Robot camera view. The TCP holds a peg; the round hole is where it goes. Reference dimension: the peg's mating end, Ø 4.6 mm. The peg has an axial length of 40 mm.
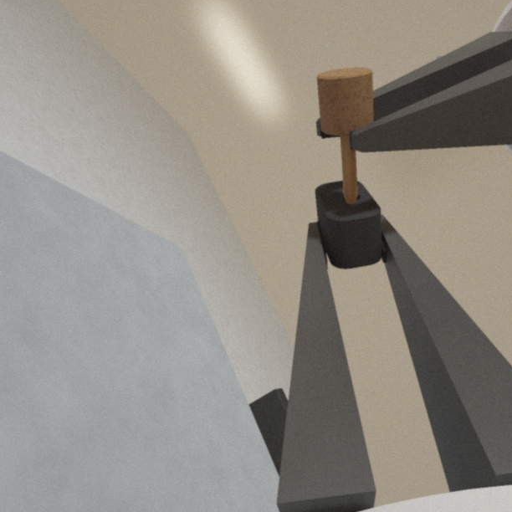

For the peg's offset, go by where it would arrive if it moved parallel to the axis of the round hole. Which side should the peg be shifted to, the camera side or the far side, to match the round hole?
The far side, 4.3 mm.

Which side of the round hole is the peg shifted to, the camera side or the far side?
The camera side, 4.3 mm.

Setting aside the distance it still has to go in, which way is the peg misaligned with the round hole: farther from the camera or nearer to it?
Nearer
